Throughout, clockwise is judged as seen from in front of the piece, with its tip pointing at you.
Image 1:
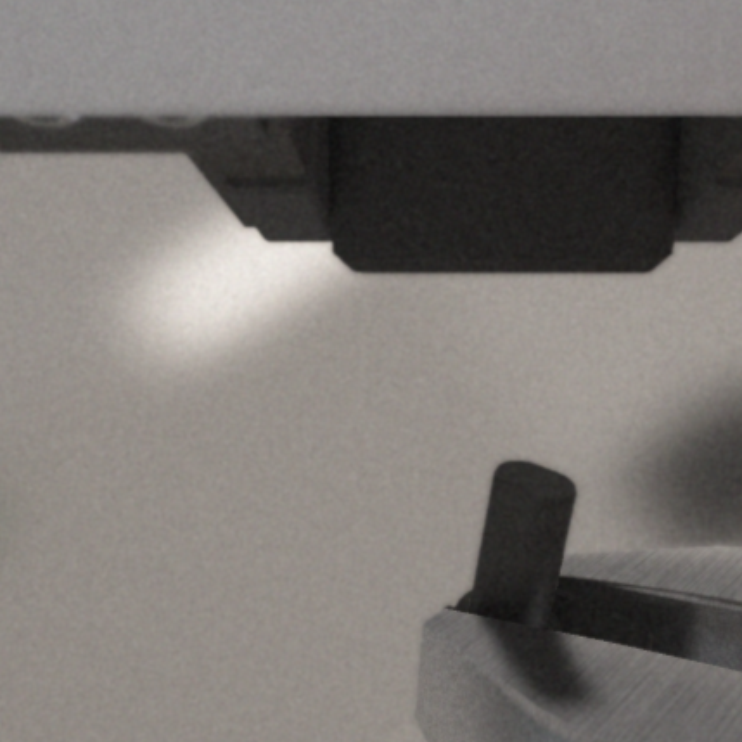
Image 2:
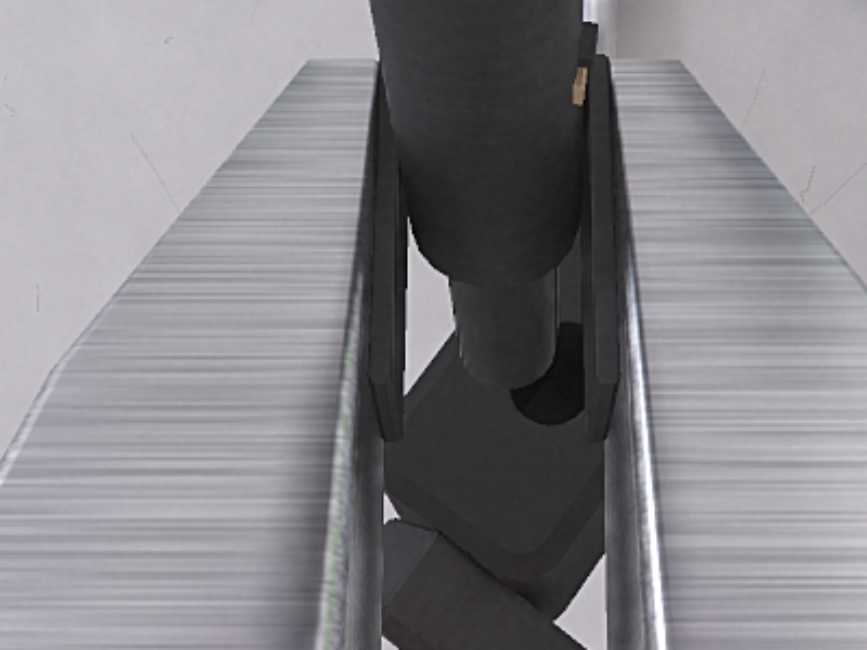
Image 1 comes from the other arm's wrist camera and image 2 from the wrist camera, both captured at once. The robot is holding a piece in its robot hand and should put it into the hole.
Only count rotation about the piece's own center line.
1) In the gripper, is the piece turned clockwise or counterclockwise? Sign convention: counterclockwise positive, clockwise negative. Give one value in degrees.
8.0
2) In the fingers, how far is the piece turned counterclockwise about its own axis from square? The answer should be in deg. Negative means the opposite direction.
8.0
